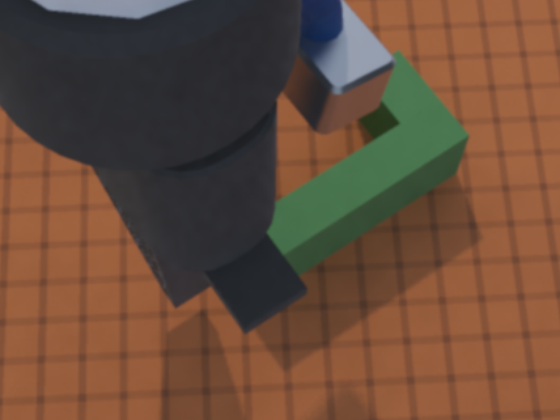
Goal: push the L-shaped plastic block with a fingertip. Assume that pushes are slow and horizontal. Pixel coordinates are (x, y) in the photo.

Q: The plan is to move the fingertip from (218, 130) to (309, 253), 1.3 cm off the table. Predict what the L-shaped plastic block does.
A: It slides, and turns counterclockwise by about 25° (seen from above).
